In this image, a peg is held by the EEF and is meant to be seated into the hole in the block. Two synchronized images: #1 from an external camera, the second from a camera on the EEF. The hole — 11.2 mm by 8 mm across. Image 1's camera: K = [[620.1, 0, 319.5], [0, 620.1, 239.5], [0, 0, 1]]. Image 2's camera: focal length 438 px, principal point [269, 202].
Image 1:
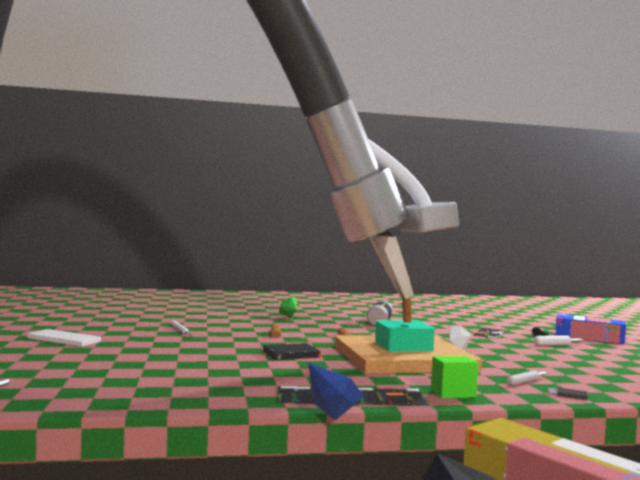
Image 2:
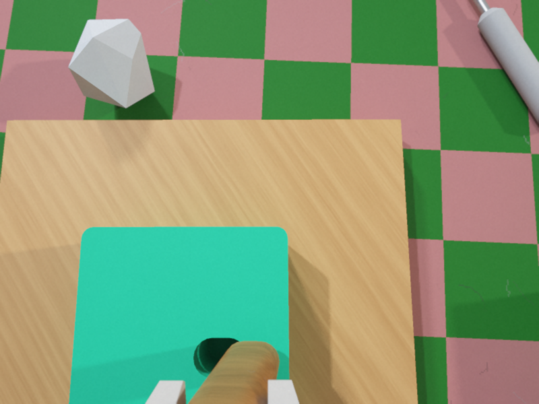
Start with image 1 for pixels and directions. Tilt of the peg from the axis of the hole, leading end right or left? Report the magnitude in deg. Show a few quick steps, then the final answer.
Leading end at [407, 322]
20 mm back along its center line: [406, 301]
If it were straight, that would be at [408, 302]
The difference has a component of 2.0 px left
At about 1.02 px/mm, that's 2.0 / 1.02 = 2.0 mm
Its back end leans asin(2.0 / 20) = 6° that way, so its leading end points right
Answer: 6° right

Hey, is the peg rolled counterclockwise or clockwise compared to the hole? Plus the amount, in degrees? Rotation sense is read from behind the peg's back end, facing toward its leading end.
0°

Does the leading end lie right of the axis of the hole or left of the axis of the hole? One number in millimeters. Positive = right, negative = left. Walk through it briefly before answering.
Leading end at [407, 322], hole at [404, 325]
Gap along the axis ≈ 4.8 mm
Pushed straight in, it lands at [407, 327]
Its miss has a component of 2.6 px right
Scale that way ≈ 1.02 px/mm
Offset = 2.6 / 1.02 = 2.5 mm
Answer: +2.5

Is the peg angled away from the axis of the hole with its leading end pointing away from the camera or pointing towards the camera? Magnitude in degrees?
2° towards

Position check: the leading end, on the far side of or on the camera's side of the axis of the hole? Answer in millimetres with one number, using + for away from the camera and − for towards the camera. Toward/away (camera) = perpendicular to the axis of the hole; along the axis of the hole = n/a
-6.3

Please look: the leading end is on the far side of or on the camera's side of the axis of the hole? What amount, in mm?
6.3 mm to the camera's side
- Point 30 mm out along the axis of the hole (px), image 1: [406, 295]
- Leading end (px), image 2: [251, 361]
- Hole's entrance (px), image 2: [220, 357]
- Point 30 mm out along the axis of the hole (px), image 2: [196, 393]
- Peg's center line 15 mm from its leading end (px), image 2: [241, 384]
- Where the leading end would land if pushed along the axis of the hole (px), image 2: [252, 357]
